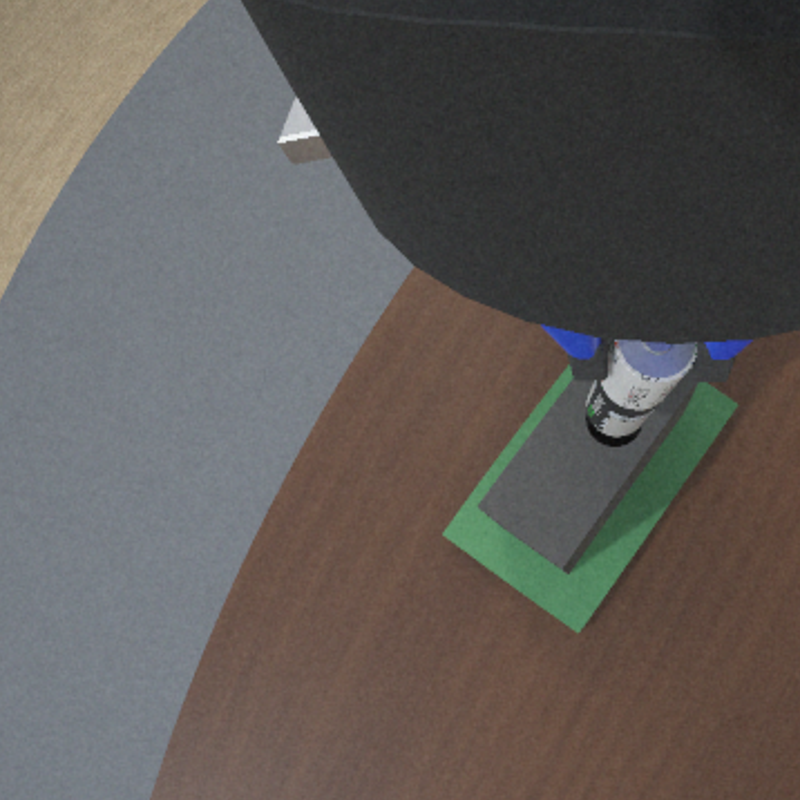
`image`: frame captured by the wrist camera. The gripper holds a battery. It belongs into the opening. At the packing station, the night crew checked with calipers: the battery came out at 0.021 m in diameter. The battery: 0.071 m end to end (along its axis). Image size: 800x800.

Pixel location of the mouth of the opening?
(614, 419)

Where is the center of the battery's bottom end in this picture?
(616, 407)

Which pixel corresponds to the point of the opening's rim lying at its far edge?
(617, 392)

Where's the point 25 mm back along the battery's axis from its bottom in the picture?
(627, 388)

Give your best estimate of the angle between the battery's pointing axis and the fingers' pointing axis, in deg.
11

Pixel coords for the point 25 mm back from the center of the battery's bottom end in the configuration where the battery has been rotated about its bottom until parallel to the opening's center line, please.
(619, 383)

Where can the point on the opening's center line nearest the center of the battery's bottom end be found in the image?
(616, 402)

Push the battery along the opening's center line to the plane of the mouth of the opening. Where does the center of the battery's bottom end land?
(614, 423)

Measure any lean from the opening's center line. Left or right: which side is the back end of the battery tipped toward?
Right

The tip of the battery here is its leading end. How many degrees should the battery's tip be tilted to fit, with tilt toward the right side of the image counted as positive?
6°

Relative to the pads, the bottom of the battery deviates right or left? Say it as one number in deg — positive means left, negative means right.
+10

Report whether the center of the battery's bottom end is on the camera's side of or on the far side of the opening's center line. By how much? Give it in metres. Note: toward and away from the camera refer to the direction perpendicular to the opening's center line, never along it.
0.002 m to the camera's side

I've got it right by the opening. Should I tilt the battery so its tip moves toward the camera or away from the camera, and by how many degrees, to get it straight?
Tip toward the camera, 3°
